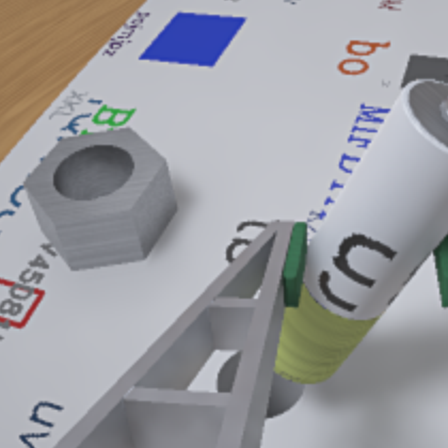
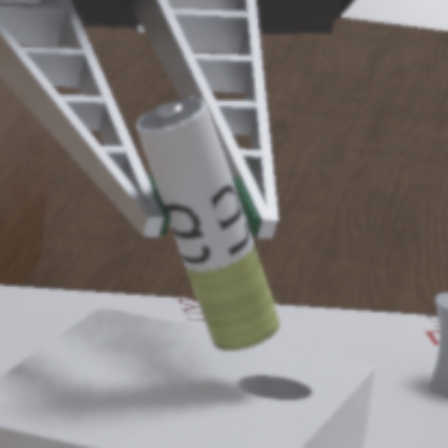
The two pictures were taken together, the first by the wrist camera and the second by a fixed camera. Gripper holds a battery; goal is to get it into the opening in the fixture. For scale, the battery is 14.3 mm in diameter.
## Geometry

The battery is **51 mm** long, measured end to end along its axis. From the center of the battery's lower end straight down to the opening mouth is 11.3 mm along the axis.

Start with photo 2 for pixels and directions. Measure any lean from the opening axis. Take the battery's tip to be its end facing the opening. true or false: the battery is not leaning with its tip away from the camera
false

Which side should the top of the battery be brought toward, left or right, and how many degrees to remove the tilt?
Right, 23.4°

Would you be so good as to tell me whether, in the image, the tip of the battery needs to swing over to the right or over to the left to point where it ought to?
It needs to swing 23.4° over to the left.

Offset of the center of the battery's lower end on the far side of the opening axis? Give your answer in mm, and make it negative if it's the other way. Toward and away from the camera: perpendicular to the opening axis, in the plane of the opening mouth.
-2.6
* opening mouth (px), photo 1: [260, 381]
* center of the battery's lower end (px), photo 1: [298, 346]
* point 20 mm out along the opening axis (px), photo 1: [246, 309]
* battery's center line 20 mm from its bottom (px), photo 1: [350, 273]
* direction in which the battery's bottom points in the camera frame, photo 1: [-0.43, 0.72, 0.55]
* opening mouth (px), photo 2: [274, 387]
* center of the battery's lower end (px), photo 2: [247, 334]
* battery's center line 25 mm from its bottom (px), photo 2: [209, 226]
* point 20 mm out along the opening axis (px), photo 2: [286, 294]
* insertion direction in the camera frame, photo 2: [-0.10, 0.96, 0.26]
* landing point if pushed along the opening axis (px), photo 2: [240, 387]
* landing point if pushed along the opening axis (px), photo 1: [303, 383]

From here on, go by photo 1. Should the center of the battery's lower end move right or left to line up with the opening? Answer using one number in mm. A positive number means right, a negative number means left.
-7.1

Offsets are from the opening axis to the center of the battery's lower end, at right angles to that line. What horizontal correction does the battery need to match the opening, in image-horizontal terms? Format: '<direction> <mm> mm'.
left 7.1 mm
